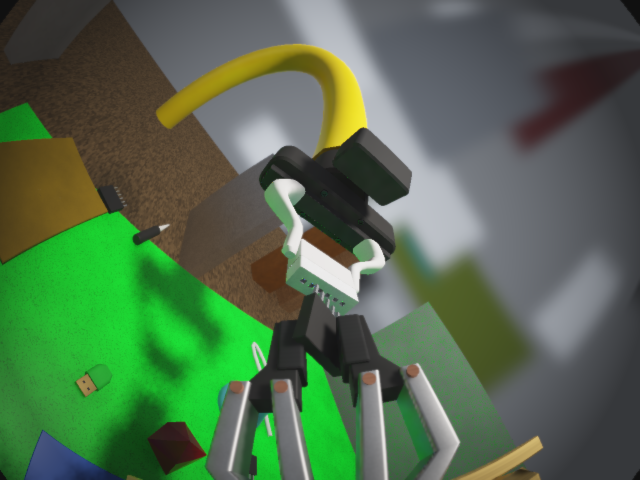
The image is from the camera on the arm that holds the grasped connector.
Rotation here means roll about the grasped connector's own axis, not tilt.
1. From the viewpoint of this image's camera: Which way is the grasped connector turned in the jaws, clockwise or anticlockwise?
anticlockwise
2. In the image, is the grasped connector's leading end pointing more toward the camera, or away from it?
away
